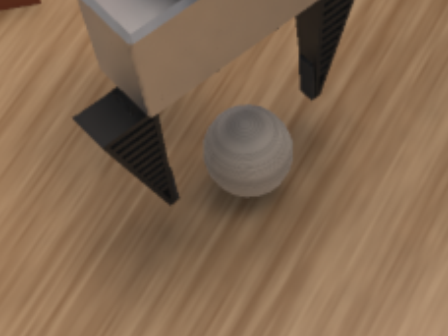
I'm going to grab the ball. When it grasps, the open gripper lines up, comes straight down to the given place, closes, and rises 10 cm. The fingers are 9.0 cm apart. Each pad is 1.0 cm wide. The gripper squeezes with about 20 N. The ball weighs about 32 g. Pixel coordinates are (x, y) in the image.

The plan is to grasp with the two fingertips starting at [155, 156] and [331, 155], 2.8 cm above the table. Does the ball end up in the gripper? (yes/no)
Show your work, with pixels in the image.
Way in: clear.
The fingers overlap it by 1.8 cm from their tips.
Width at the pads: 4.4 cm
Once gripped, the pads press on it about 10° from head-on.
Weight: about 32 g
Center of mass: [248, 151], 0.6 cm horizontally from the middle of where it's gripped
The pads can hold that.
Answer: yes
